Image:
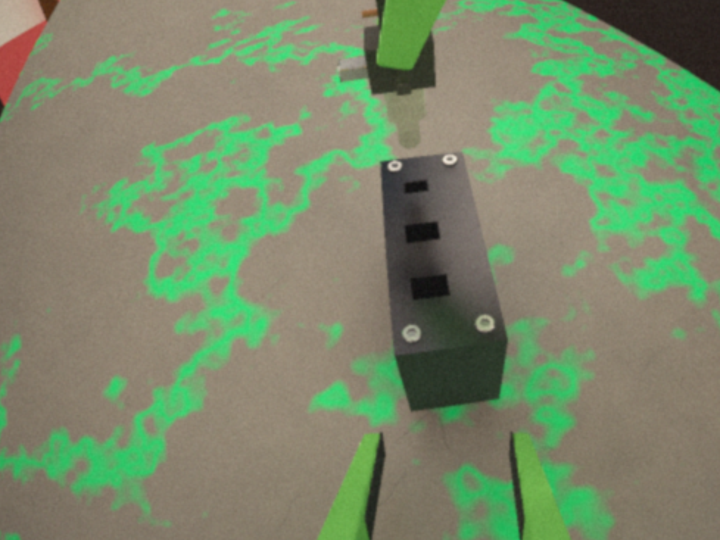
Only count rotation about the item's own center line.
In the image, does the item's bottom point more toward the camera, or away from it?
Away

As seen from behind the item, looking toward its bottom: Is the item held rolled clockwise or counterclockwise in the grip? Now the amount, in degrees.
0.8 degrees counterclockwise
